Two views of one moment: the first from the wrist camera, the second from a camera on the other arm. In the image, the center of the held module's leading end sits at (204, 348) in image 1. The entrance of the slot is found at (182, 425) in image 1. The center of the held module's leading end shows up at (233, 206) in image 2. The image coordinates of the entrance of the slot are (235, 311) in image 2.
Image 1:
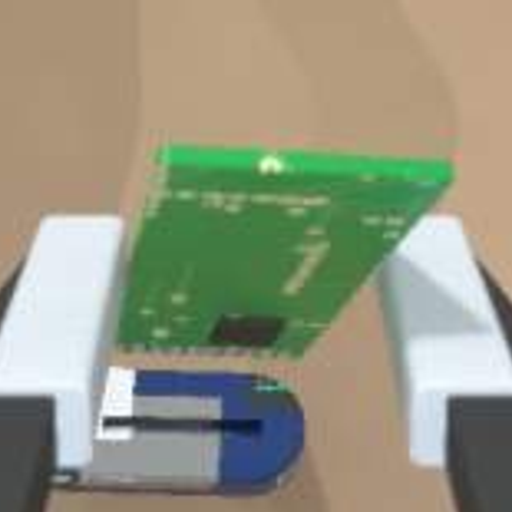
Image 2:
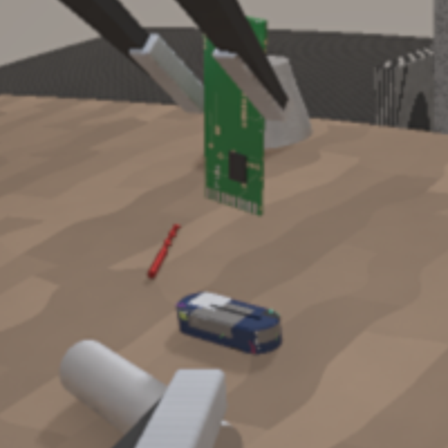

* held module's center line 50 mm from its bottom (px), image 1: (282, 209)
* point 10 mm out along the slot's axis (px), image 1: (178, 407)
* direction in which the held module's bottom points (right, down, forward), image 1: [-0.15, 0.33, 0.93]
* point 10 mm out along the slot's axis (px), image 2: (232, 284)
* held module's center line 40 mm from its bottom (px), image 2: (233, 83)
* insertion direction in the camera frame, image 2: [0.03, 0.87, 0.50]
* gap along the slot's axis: 37.6 mm
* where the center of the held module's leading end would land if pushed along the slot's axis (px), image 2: (244, 314)
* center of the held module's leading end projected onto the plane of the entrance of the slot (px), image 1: (213, 427)

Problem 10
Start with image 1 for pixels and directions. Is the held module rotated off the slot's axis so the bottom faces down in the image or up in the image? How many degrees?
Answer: up, 4°

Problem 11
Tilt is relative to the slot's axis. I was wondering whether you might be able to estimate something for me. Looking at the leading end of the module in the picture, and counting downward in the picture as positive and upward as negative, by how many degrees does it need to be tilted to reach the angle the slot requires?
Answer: +4°

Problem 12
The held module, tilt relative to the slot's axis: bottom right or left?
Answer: left

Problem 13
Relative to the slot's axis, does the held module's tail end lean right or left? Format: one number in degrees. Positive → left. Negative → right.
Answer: -9
